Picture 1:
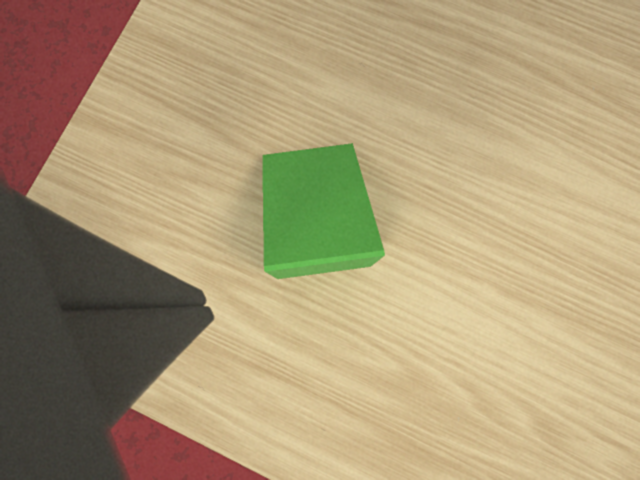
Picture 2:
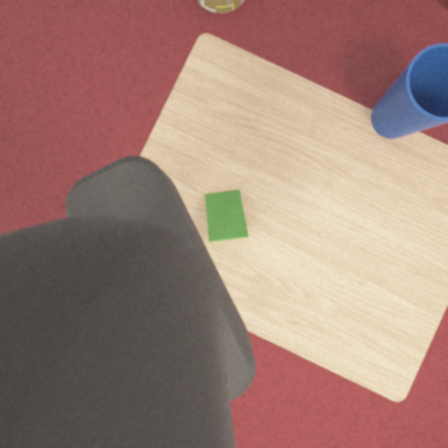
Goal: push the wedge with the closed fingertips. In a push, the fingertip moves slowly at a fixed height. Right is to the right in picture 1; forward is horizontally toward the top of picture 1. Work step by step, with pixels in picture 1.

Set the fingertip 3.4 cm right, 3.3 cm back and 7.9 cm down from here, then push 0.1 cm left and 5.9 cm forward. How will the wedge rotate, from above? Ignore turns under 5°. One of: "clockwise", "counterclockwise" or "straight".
Center of mass: [317, 222]
Path: [320, 386] to [317, 251]
The line of the push goes through the center of mass.
That leaves almost no lever to turn it.
Answer: straight
